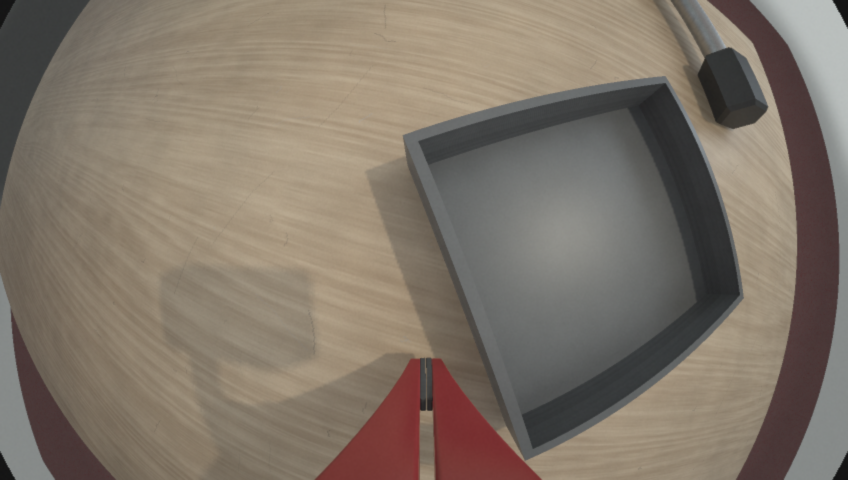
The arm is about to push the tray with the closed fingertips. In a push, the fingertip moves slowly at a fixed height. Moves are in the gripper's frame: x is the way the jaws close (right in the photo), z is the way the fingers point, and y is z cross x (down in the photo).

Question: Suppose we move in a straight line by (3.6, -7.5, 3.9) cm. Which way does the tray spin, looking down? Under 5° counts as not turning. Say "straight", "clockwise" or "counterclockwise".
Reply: clockwise

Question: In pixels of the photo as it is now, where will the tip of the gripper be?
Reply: (514, 138)

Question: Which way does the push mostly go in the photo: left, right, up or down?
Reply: up

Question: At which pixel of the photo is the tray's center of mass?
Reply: (609, 239)

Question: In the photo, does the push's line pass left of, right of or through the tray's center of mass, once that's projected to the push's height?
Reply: Left of it
